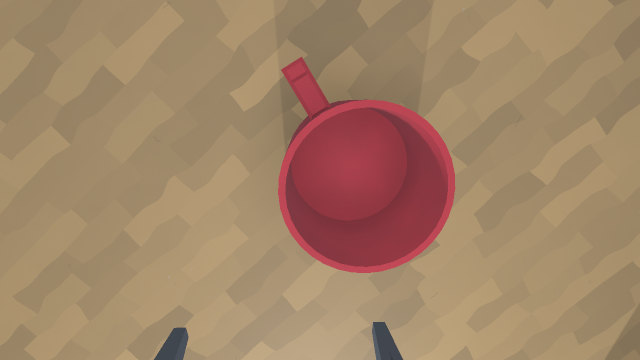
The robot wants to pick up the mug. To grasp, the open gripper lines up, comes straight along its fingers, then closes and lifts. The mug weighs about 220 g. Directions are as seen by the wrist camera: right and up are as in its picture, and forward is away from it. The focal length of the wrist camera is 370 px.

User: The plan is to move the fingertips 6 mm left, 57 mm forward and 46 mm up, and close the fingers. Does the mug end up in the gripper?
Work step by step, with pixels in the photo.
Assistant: Open fingertips: (216, 196) and (345, 194)
Their height above the table: 68 mm
Way in: clear.
The fingers overlap it by 12 mm from their tips.
Width at the pads: 4 mm
Once gripped, the pads press on it head-on.
Weight: about 220 g
Center of mass: (350, 164)
The pads can hold that.
Answer: Yes.

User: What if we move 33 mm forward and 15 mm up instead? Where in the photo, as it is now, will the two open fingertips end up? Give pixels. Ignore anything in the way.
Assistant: (213, 269) and (362, 265)

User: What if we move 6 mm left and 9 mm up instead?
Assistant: (170, 307) and (356, 302)

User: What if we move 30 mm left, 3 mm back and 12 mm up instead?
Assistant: (97, 301) and (288, 296)

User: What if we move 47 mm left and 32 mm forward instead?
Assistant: (106, 302) and (256, 298)

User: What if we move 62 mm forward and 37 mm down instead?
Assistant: (230, 354) and (356, 350)

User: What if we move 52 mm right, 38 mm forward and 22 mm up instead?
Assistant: (330, 250) and (471, 247)

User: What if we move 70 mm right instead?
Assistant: (384, 332) and (565, 326)

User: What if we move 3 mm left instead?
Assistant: (178, 332) and (363, 326)
